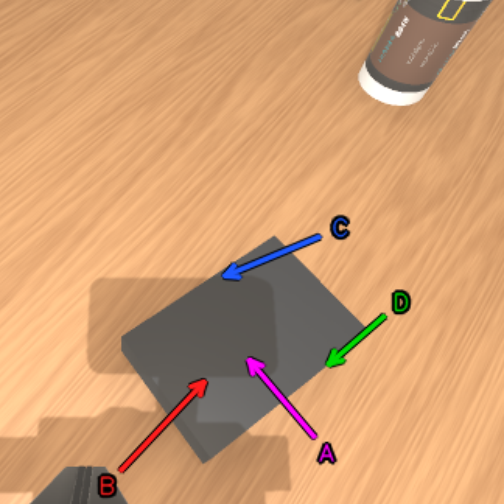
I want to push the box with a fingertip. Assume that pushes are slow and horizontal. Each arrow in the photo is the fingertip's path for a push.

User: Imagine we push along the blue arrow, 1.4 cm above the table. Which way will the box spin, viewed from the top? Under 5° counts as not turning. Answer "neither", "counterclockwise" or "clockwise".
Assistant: counterclockwise
